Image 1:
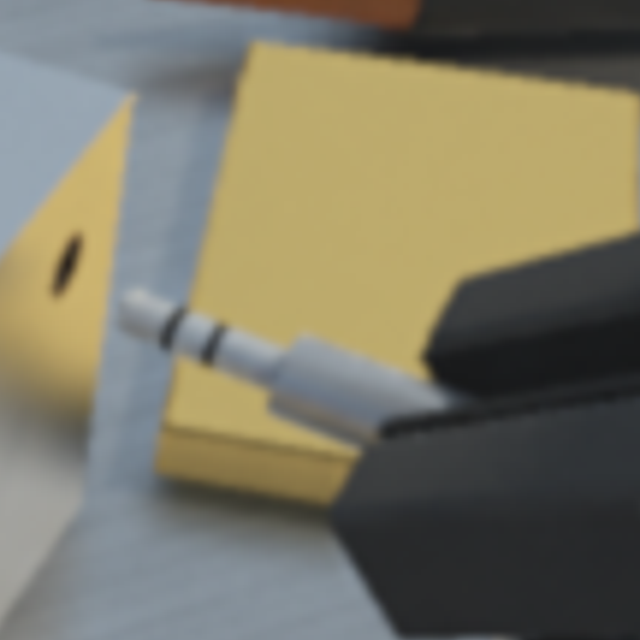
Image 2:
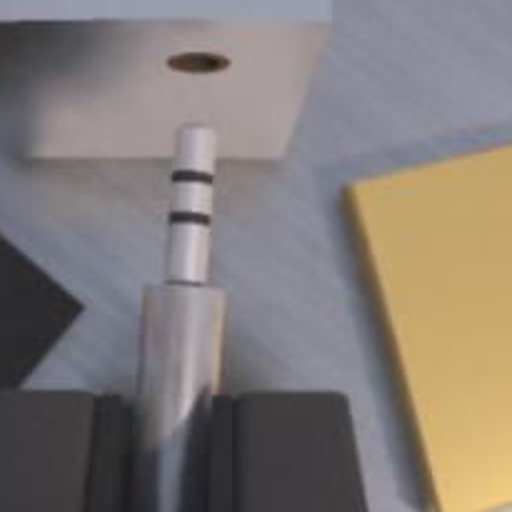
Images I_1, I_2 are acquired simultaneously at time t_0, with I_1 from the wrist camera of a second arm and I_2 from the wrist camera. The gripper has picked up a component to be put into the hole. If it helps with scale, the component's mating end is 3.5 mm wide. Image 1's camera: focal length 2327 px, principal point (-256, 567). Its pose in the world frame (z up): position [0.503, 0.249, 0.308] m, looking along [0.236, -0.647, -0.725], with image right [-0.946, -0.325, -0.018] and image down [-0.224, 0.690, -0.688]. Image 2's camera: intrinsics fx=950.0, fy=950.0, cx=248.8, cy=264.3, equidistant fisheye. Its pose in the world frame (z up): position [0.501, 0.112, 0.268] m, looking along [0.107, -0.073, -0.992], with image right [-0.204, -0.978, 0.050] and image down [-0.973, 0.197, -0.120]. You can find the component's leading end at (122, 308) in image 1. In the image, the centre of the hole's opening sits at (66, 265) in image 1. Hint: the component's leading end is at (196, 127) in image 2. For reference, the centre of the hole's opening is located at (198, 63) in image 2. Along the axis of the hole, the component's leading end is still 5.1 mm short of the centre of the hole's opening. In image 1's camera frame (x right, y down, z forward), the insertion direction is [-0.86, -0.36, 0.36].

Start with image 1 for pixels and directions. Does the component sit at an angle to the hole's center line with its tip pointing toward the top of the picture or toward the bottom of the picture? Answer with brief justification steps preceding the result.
Tip at (122, 308)
20 mm back along its center line: (360, 403)
If it were straight, that would be at (367, 393)
The difference has a component of 11.4 px toward the bottom of the picture
At about 13.51 px/mm, that's 11.4 / 13.51 = 0.8 mm
Its tail end leans asin(0.8 / 20) = 2° that way, so its tip points toward the top of the picture
So: up
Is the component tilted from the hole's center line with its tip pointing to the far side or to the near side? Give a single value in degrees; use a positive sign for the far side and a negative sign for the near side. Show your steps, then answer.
If it were straight, the component would be seen about 75° from end-on
It's seen about 72° from end-on
Its tail end leans 75 - 72 = 3° to the near side, so its tip points to the far side
So: 3
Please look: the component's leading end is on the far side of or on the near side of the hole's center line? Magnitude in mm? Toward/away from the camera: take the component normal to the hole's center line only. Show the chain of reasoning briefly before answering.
Image 1: tip at (122, 308), hole at (66, 265)
Image 2: tip at (196, 127), hole at (198, 63)
Let g be the gap along the axis, d the offset away from image 1's camera, and s the offset downward in image 1
s ≈ 1.7 mm
In image 1 it looks 5.2 mm out along the axis: 0.96 g + 0.29 d = 5.2
In image 2 it looks -0.1 mm across the axis (right is positive): 0.76 d - 0.65 s = -0.1
Solving: g = 5.0 mm, d = 1.3 mm
So: 1.3 mm to the far side
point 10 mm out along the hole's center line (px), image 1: (185, 306)
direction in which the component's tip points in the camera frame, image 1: [-0.83, -0.40, 0.40]
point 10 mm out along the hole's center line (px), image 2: (197, 177)
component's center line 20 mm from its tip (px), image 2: (179, 361)
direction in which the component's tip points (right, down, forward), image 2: [0.06, -0.99, 0.12]
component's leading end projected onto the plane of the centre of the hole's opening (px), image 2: (197, 71)
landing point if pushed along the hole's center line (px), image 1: (63, 288)
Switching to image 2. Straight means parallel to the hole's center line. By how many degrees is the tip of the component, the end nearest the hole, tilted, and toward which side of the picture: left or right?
4° to the right
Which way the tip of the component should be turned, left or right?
It should be turned to the left.
